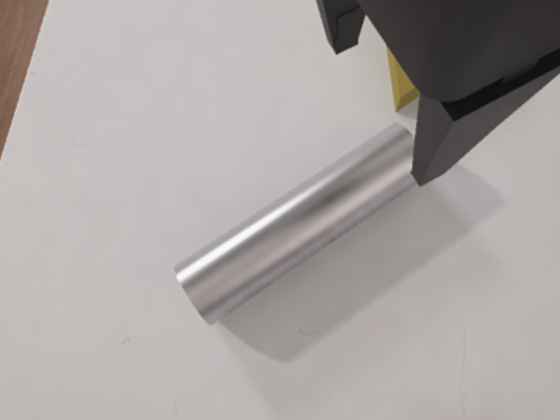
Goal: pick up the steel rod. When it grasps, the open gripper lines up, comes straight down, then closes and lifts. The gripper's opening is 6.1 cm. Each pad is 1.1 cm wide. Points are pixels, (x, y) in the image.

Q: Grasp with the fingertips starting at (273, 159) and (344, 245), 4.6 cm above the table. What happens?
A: The fingers miss it, and close on air.
